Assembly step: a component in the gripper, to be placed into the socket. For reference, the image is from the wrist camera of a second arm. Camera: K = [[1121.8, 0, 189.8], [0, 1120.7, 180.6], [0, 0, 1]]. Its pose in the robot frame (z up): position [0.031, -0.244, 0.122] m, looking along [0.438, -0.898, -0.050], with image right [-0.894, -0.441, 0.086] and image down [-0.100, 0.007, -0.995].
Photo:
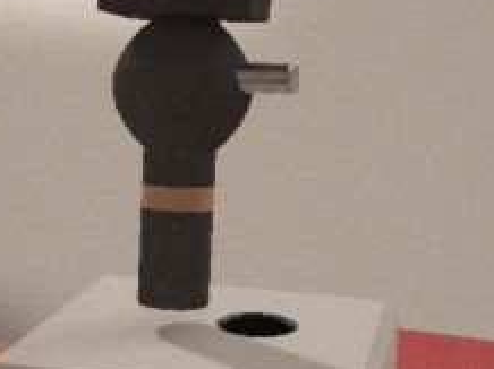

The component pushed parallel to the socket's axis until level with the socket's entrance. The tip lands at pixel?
(172, 326)
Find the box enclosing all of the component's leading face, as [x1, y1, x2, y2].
[137, 297, 208, 311]
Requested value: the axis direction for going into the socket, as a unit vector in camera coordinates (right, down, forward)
[-0.02, 0.98, 0.18]
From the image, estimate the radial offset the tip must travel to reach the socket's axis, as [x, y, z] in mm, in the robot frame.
[-6.3, -4.3, 0.6]
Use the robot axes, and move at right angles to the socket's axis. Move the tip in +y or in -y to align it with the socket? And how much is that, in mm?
-y, 4 mm
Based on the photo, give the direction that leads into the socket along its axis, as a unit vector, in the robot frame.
[0.00, -0.14, -0.99]
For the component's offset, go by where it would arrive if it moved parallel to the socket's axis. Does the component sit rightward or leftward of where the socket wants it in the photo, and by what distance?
Leftward, 8 mm
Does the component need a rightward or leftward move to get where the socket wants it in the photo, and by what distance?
Rightward, 8 mm
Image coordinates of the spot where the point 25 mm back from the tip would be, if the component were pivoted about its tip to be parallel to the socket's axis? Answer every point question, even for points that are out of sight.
(178, 19)
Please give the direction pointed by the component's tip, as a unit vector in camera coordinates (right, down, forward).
[-0.04, 1.00, 0.07]
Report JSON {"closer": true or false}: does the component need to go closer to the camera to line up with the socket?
{"closer": false}
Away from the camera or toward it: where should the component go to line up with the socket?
Away from it
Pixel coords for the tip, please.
(173, 304)
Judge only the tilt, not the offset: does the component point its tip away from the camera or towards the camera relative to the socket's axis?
Towards
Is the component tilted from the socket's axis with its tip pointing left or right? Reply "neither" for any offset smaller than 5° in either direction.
neither
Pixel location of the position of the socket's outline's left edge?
(219, 323)
